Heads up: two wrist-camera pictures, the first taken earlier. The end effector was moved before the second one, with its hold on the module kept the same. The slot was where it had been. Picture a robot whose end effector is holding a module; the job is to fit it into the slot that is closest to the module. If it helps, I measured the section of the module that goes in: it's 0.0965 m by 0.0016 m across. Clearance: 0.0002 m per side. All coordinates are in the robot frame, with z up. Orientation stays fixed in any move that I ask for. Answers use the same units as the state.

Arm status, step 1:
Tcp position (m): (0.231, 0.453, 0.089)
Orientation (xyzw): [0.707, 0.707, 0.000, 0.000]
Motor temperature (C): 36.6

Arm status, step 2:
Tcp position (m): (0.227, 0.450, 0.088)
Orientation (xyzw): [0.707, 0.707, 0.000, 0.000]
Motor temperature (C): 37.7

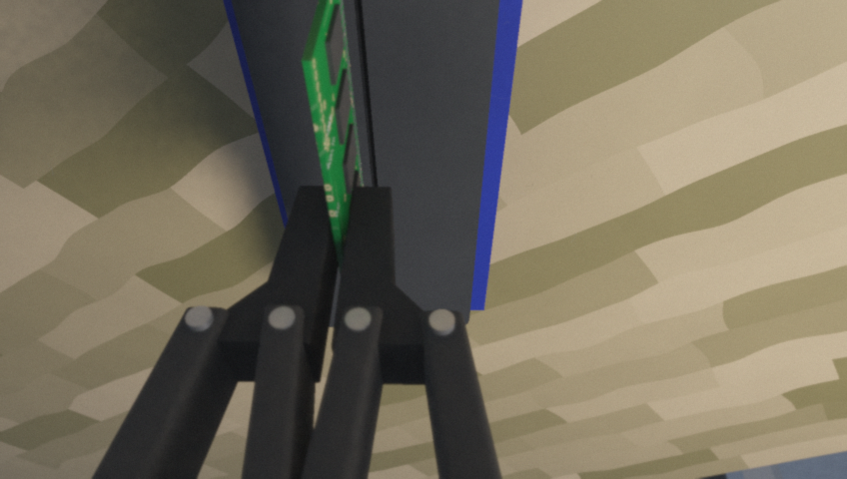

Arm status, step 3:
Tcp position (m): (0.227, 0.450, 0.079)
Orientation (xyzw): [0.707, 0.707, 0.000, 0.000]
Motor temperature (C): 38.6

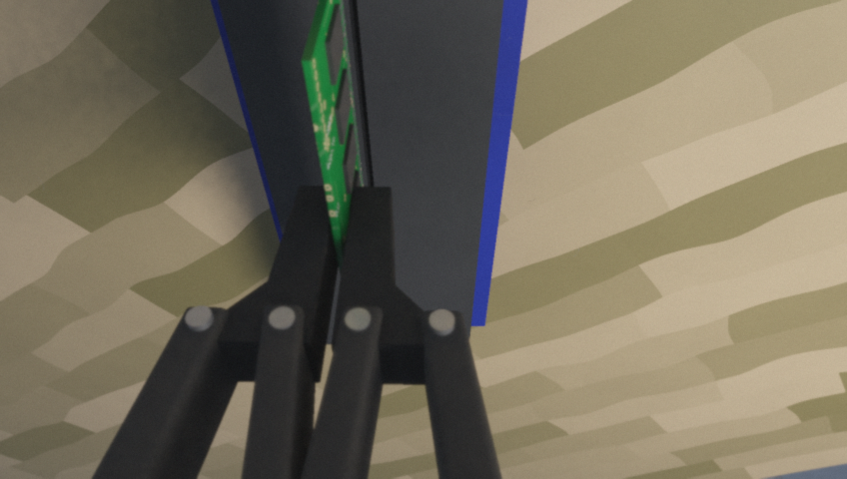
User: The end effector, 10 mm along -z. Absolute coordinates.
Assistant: (0.227, 0.450, 0.069)
